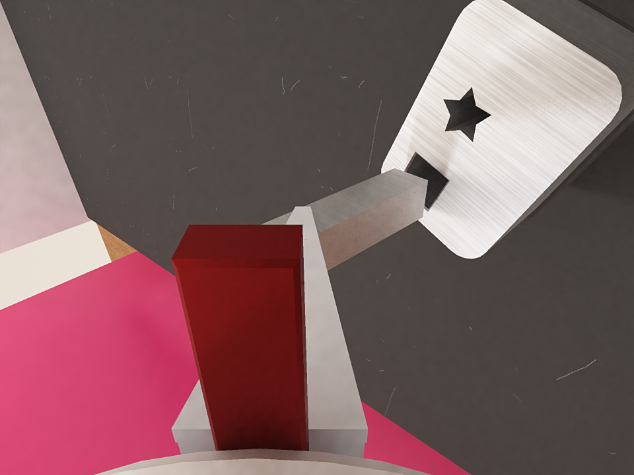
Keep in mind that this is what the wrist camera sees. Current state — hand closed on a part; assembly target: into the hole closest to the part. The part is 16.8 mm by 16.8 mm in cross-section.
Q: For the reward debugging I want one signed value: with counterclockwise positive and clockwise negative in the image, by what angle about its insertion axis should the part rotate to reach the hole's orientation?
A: -24°
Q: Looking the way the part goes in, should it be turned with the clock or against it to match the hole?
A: With it
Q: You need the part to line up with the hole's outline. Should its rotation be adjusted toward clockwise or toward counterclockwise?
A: It should be adjusted toward clockwise.
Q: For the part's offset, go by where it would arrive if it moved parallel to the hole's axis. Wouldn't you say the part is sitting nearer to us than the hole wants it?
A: No
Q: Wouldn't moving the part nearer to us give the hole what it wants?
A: Yes
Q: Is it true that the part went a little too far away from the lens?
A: Yes
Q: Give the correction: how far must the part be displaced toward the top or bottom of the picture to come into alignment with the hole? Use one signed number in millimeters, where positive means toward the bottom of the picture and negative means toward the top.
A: -1.0 mm
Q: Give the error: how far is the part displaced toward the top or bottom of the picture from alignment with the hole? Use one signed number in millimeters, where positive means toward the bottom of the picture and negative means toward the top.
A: +1.0 mm
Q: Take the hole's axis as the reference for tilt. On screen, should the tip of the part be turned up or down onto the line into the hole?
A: up
